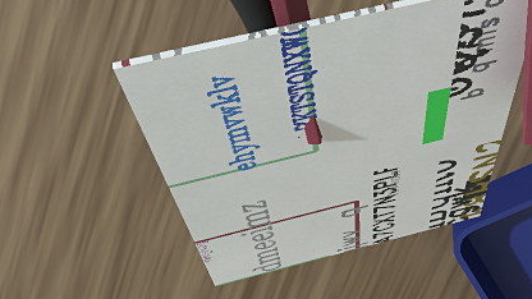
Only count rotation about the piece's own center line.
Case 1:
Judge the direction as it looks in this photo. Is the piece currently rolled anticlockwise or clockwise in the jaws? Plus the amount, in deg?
18.2° anticlockwise
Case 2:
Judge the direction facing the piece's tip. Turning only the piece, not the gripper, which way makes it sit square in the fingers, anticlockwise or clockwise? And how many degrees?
18.2° anticlockwise
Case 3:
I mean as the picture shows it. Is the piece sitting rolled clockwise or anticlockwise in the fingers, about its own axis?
anticlockwise
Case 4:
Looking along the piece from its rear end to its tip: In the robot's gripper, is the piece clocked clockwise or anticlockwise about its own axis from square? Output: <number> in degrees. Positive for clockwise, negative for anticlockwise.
-18.2
